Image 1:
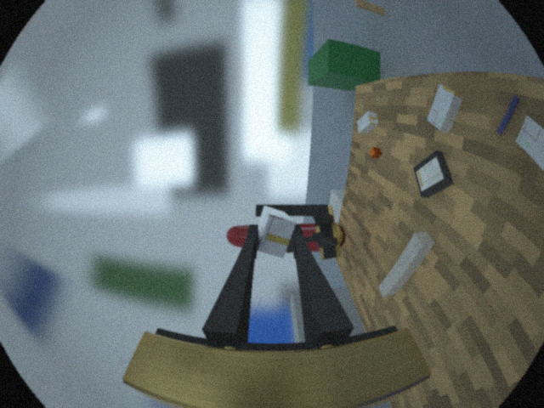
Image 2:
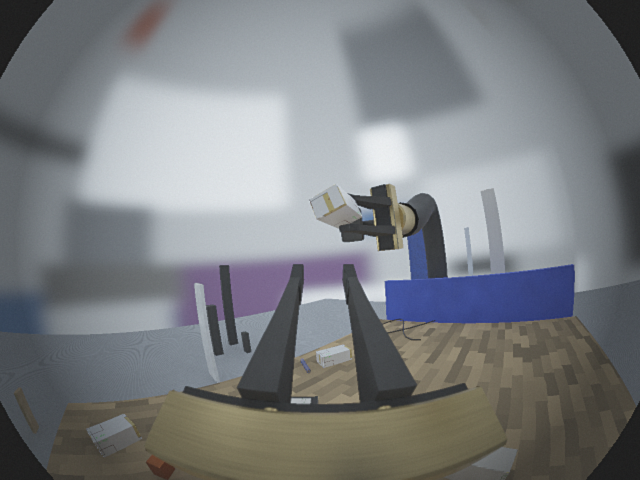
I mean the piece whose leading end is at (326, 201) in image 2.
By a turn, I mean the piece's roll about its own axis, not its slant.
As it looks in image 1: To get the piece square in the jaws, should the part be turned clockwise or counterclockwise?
counterclockwise
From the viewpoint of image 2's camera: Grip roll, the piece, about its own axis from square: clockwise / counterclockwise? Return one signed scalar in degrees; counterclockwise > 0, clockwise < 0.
18.9
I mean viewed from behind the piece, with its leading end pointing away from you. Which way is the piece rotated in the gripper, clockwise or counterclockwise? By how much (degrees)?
18.9° clockwise
